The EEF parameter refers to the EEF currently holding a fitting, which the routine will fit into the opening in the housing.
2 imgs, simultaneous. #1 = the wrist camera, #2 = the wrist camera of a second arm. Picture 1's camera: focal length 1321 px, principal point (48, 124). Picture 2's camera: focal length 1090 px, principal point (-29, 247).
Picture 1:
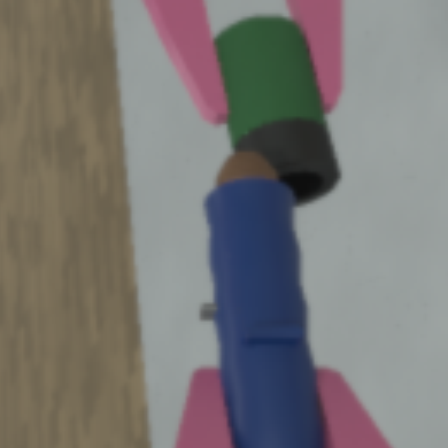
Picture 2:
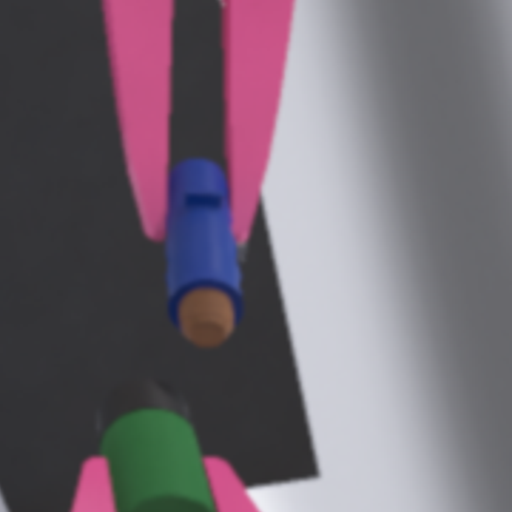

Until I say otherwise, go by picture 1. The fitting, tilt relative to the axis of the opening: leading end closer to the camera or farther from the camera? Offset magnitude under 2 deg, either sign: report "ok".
farther

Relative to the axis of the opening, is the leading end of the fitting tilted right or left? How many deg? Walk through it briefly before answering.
Leading end at (244, 162)
30 mm back along its center line: (266, 369)
If it were straight, that would be at (294, 376)
The difference has a component of 24.7 px left
At about 8.37 px/mm, that's 24.7 / 8.37 = 3.0 mm
Its rear end leans asin(3.0 / 30) = 6° that way, so its leading end points right
Answer: 6 deg right

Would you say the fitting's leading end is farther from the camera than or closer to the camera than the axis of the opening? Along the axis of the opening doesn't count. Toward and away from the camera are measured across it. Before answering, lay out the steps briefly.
Picture 1: leading end at (244, 162), opening at (292, 187)
Picture 2: leading end at (207, 334), opening at (141, 414)
Let g be the gap along the axis, d the offset away from picture 1's camera, and s the offset to the right in picture 1
s ≈ -5.5 mm
In picture 1 it looks -4.6 mm out along the axis: 0.9 g + 0.44 d + 0.01 s = -4.6
In picture 2 it looks 9.9 mm out along the axis: 0.64 g - 0.67 d + 0.37 s = 9.9
Solving: g = 2.5 mm, d = -15.4 mm
Answer: closer

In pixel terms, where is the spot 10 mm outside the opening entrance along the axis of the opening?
(308, 250)

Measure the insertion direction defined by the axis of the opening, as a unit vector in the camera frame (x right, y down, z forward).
[-0.12, -0.85, 0.51]

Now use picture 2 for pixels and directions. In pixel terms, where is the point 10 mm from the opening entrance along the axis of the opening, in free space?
(133, 375)

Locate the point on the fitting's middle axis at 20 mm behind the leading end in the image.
(201, 257)

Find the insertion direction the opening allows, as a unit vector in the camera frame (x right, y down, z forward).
[0.00, 0.51, -0.86]

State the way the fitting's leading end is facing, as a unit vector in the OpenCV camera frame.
[-0.12, 0.58, -0.81]

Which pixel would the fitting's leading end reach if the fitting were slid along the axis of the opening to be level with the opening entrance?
(210, 343)

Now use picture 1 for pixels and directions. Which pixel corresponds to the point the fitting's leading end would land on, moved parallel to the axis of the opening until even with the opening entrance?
(240, 146)
